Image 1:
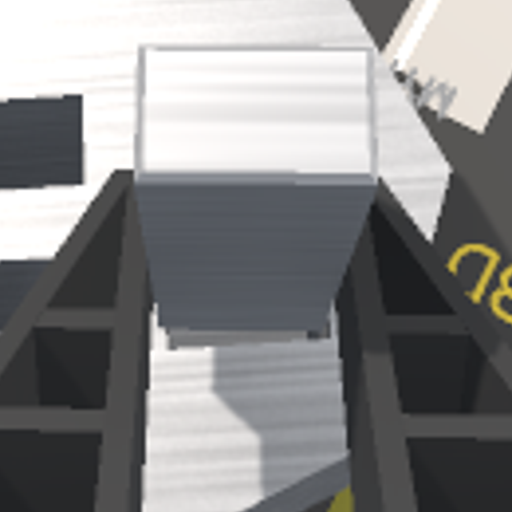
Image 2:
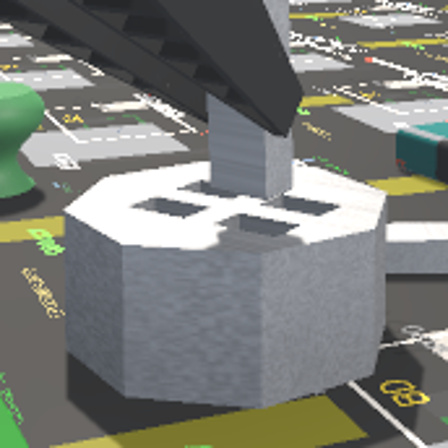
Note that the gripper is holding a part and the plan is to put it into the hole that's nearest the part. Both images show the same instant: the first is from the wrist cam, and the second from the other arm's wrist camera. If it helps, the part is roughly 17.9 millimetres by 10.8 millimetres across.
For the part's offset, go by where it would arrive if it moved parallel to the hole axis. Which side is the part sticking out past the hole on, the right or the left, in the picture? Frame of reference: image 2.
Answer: left
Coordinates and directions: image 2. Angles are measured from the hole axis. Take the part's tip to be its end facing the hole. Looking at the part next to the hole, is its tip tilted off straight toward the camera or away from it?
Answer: Its tip is tilted off away from the camera.
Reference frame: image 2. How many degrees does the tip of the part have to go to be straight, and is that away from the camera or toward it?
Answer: 2.3°, toward the camera
